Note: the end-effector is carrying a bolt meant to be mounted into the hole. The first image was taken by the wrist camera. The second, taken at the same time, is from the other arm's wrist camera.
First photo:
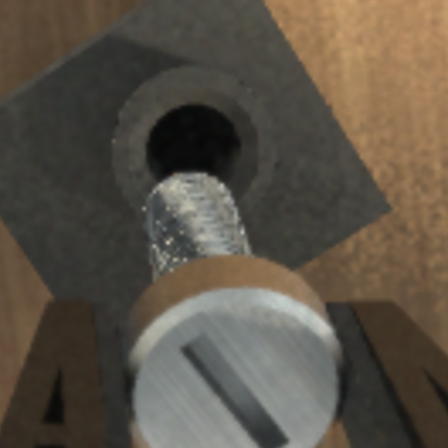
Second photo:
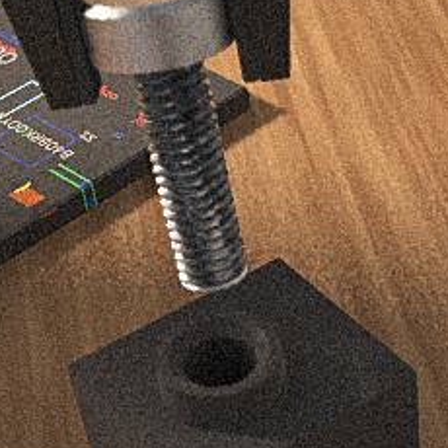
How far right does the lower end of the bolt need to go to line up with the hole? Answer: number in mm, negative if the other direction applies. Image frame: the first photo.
0.7
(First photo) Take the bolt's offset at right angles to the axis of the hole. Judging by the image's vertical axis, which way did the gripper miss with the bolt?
Down
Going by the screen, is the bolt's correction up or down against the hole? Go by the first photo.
The correction is up on the screen.
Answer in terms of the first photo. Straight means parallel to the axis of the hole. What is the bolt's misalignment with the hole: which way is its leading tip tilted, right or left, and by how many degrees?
Left, 4 degrees
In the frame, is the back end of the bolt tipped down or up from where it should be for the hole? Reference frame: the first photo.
down
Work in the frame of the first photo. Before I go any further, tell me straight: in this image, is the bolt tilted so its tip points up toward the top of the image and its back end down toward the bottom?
Yes
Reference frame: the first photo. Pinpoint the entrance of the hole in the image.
[193, 153]
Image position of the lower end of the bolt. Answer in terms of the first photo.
[188, 213]
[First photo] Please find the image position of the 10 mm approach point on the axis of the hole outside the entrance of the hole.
[196, 165]
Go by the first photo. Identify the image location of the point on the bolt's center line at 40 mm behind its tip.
[234, 390]
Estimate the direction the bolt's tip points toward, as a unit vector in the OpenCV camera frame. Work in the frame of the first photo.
[0.00, -0.46, 0.89]
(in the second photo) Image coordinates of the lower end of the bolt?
[214, 276]
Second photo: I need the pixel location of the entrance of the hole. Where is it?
[218, 351]
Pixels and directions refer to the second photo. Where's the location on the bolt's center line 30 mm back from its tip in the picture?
[168, 70]
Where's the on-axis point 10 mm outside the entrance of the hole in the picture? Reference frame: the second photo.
[208, 298]
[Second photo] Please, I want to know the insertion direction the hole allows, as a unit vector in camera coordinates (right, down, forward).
[0.02, 0.67, 0.74]
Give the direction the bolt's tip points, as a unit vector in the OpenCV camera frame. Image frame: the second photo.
[0.11, 0.81, 0.58]
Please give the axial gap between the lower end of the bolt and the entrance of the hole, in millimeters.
9.4 mm
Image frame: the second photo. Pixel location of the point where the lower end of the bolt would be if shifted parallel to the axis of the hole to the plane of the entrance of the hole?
[223, 326]
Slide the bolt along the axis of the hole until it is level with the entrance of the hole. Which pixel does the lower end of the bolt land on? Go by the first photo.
[186, 200]
